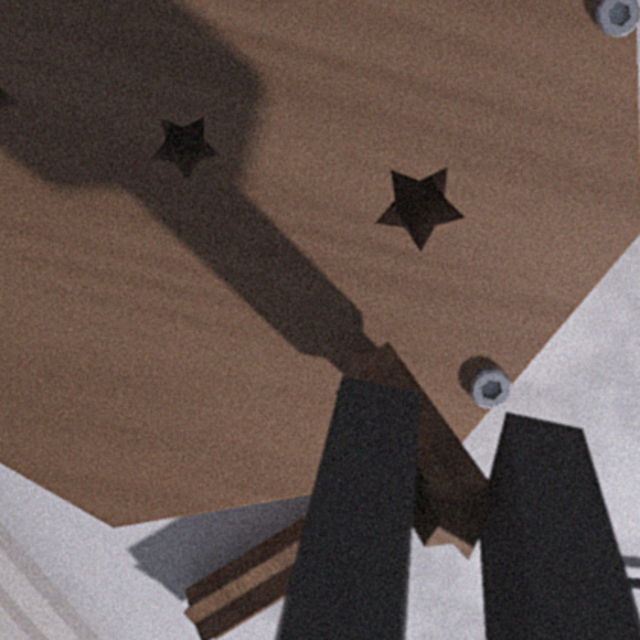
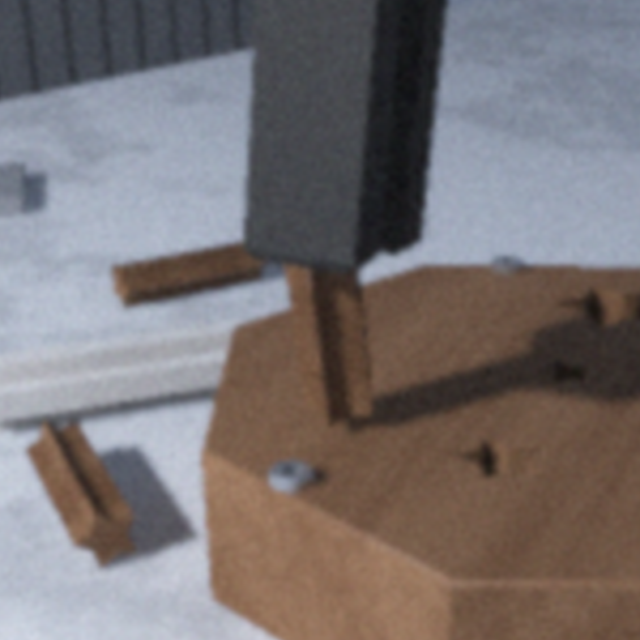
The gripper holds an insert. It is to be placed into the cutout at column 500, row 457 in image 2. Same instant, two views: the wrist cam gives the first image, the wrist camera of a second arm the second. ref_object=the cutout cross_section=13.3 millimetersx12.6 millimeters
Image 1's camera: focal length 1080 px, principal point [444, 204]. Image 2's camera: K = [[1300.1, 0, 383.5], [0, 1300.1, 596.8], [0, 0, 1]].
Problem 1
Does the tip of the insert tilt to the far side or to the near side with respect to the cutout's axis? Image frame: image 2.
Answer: far side
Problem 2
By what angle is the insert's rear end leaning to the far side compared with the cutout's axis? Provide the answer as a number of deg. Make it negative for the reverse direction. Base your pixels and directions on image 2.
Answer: -10.9
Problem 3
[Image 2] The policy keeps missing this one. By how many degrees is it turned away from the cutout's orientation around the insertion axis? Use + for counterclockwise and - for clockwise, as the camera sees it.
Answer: 4.1°
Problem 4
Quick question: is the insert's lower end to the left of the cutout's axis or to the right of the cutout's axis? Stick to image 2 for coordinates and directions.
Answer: left
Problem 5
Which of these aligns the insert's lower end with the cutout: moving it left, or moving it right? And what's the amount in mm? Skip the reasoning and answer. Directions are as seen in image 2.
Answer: right, 23.5 mm
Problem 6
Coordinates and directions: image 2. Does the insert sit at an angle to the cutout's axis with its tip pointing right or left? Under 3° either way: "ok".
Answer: right
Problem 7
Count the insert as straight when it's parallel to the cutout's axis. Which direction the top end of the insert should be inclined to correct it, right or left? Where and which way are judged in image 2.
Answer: It should be inclined to the right.
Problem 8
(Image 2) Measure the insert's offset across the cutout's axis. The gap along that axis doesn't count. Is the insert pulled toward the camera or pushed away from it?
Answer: pushed
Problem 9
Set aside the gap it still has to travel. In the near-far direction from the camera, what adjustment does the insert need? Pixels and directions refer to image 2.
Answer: Move it nearer the camera.
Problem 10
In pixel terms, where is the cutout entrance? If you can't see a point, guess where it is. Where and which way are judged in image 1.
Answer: [419, 206]
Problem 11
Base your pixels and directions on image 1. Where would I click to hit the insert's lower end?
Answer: [369, 373]
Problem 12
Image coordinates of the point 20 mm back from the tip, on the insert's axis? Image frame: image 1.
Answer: [416, 445]
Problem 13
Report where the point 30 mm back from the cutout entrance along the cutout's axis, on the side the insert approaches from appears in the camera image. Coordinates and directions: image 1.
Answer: [459, 276]
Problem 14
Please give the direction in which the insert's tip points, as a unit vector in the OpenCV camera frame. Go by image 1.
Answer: [-0.36, -0.33, 0.87]
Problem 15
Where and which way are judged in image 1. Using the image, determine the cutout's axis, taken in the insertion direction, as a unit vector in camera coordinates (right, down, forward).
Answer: [-0.18, -0.27, 0.95]
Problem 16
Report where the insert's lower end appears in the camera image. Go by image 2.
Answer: [341, 405]
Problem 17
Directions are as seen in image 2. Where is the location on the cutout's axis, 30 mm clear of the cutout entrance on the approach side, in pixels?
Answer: [515, 252]
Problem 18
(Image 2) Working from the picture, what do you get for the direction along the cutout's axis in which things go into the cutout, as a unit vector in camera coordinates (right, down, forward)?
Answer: [-0.01, 0.84, 0.55]
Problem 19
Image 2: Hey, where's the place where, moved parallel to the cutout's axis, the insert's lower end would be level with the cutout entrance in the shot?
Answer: [341, 425]
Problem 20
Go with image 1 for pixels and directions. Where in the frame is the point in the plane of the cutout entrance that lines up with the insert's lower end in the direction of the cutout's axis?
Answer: [366, 364]
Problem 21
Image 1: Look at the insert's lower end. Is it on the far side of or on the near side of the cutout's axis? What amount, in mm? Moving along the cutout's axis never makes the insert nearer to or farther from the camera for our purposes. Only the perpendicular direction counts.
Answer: far side, 20.0 mm
